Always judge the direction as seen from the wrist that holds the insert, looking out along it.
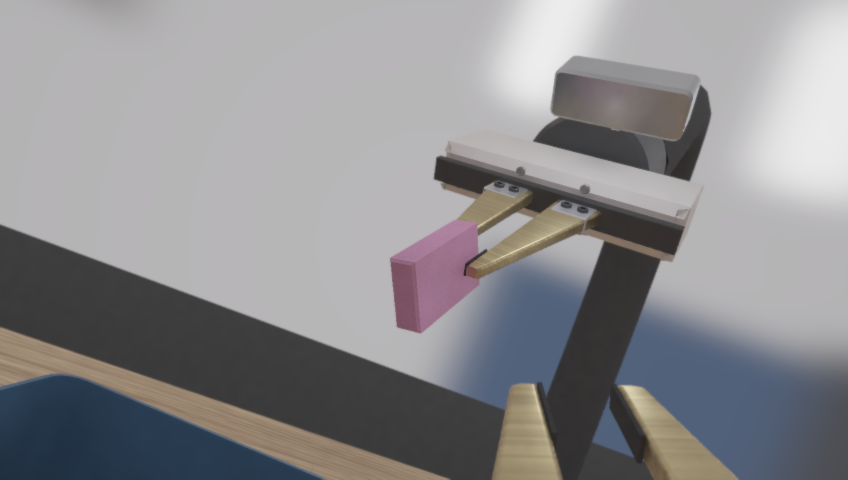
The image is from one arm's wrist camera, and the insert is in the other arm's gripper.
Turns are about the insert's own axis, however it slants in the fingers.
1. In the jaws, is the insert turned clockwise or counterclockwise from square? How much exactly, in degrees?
11.8° clockwise
